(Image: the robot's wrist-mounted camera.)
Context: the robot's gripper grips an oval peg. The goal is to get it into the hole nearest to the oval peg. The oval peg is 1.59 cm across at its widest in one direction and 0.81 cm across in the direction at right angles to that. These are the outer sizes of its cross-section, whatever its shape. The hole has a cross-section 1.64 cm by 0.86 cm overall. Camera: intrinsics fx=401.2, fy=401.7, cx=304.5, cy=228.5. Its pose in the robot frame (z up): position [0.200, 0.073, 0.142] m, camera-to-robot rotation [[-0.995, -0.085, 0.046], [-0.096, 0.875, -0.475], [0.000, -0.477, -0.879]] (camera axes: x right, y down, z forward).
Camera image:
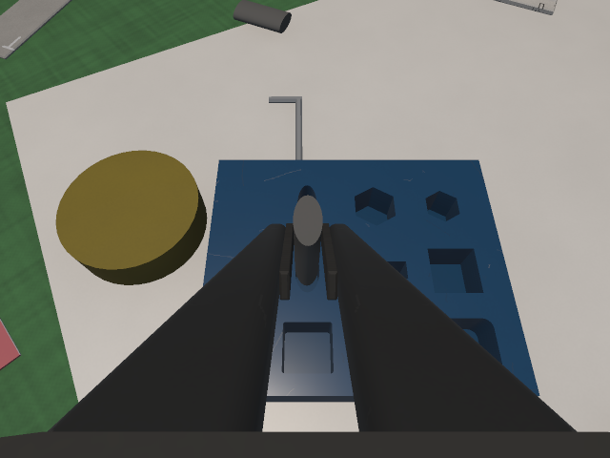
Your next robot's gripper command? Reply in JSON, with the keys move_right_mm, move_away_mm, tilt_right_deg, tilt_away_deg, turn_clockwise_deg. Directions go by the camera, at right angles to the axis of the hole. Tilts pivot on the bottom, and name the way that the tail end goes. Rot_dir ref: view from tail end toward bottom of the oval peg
{"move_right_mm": 0.2, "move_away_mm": 0.0, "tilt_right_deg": 0, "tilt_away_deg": 0, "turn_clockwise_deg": 0}
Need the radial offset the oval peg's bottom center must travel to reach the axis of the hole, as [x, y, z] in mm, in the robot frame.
[-0.2, 0.0, 0.0]
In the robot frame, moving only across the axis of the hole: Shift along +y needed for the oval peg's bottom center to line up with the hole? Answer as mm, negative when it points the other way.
0.0
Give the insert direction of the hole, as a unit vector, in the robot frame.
[0.00, 0.00, -1.00]
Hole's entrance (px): (307, 270)
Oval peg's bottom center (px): (306, 263)
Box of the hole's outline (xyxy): [295, 249, 319, 291]
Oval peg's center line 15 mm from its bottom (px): (307, 243)
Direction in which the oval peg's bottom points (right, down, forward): [-0.01, 0.48, 0.88]
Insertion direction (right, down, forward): [0.00, 0.48, 0.88]
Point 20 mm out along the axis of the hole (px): (307, 244)
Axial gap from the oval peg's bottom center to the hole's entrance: 5.9 mm
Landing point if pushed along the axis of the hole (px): (306, 270)
